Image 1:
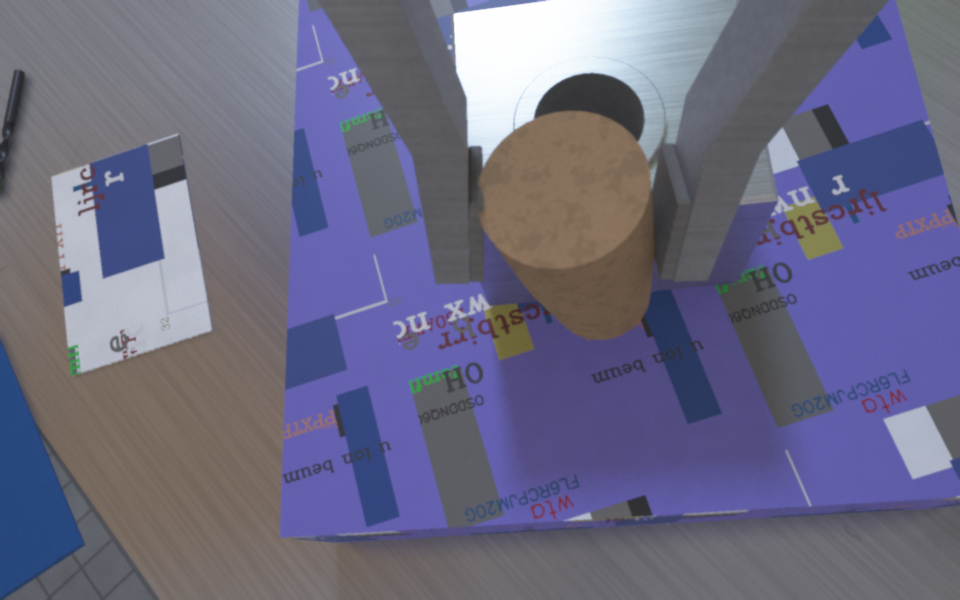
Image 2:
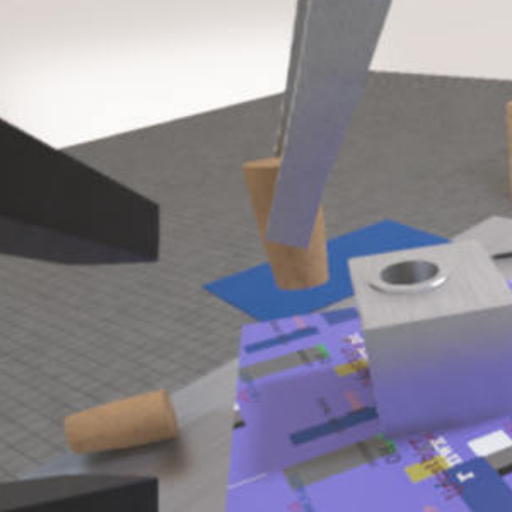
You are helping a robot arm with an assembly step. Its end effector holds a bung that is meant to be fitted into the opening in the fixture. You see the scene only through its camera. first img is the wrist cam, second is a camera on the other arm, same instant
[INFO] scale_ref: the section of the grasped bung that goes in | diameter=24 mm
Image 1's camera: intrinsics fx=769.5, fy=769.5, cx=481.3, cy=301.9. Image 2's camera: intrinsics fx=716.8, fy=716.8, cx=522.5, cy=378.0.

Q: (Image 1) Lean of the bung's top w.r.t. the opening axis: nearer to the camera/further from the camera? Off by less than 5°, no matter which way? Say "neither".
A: neither
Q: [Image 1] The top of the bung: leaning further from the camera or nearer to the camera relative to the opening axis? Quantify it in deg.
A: 0.5° further
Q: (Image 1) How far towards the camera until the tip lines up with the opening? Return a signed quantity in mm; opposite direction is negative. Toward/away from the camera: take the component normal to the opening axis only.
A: -41.2
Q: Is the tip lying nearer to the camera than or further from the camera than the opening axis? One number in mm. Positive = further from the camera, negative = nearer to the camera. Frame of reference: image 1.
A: -41.2
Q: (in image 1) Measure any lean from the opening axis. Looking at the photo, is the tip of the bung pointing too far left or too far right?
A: It's pointing too far right.
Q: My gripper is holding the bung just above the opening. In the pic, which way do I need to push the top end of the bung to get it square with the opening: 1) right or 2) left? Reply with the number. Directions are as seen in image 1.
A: 1
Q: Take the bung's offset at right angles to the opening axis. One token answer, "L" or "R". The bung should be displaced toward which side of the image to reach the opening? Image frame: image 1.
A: L
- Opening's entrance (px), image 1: (588, 119)
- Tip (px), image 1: (600, 293)
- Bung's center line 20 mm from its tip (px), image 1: (586, 254)
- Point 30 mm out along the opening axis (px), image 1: (587, 30)
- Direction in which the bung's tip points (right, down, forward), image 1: [0.27, 0.33, 0.91]
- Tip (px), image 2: (303, 281)
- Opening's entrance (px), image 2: (409, 272)
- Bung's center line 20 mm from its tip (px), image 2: (292, 231)
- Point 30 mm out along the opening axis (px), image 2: (398, 199)
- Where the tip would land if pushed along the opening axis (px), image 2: (304, 287)
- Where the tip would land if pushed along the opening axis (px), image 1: (600, 297)
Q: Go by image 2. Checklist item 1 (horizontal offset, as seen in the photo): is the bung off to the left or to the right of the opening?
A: Left
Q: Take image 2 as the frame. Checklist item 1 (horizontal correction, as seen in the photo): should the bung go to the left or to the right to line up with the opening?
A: Right
